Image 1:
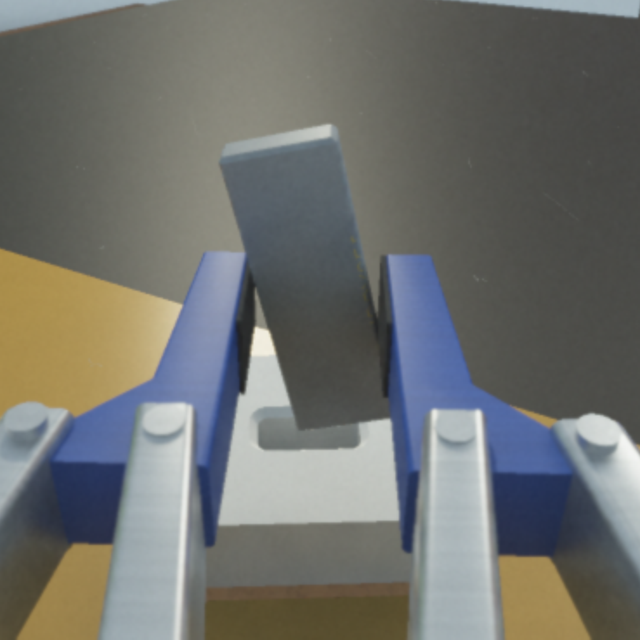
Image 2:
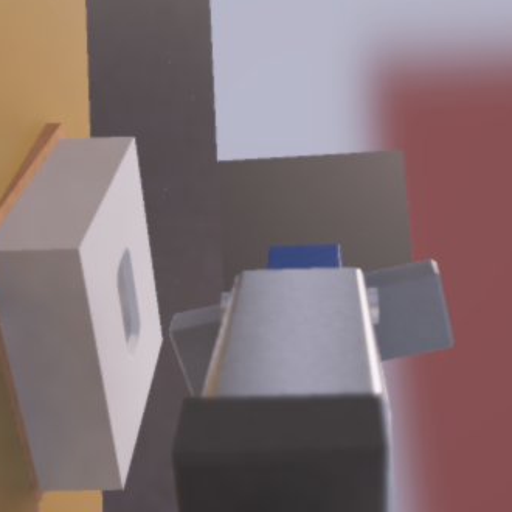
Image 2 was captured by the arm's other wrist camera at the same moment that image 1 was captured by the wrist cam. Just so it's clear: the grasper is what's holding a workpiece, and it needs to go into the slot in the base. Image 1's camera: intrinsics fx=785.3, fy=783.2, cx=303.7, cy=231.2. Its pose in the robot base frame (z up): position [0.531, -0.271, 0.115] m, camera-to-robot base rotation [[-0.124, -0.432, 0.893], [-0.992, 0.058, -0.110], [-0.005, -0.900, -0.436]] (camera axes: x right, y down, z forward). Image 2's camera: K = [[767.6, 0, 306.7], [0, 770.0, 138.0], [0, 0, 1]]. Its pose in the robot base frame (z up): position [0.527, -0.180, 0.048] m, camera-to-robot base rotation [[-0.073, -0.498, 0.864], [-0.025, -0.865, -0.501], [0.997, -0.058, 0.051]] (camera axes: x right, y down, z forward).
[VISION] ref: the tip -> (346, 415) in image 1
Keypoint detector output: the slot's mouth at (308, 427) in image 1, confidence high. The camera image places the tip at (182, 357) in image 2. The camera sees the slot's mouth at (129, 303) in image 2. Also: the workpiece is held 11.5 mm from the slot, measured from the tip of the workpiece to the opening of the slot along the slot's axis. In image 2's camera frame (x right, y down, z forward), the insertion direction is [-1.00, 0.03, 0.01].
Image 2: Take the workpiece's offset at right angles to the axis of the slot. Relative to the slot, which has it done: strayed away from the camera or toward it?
toward
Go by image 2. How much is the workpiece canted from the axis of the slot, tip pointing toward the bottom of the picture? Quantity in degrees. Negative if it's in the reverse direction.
+10
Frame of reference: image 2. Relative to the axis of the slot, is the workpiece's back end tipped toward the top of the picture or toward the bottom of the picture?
Up
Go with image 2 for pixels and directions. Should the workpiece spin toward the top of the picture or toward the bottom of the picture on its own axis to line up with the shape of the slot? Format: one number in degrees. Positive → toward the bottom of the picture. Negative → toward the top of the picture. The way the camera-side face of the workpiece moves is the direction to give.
+4
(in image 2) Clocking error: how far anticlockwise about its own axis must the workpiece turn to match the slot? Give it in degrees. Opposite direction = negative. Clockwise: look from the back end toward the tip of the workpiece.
+4
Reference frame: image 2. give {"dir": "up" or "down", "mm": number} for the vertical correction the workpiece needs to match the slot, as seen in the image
{"dir": "up", "mm": 10.7}
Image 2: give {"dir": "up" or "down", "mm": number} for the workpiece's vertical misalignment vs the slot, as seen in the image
{"dir": "down", "mm": 10.7}
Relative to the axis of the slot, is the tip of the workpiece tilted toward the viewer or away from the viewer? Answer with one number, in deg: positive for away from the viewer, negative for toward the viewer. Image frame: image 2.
+7
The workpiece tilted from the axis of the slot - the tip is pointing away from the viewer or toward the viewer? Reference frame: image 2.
Away
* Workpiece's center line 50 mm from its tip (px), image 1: (280, 152)
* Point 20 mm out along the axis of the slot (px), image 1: (308, 342)
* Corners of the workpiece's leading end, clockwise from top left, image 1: (303, 412), (389, 400), (391, 418), (302, 430)
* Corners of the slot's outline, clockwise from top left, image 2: (127, 251), (139, 328), (130, 356), (118, 276)
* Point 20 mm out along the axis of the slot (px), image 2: (227, 301)
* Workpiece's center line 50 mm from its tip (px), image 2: (434, 304)
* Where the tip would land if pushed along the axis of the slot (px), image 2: (123, 359)
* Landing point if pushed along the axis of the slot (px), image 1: (344, 464)
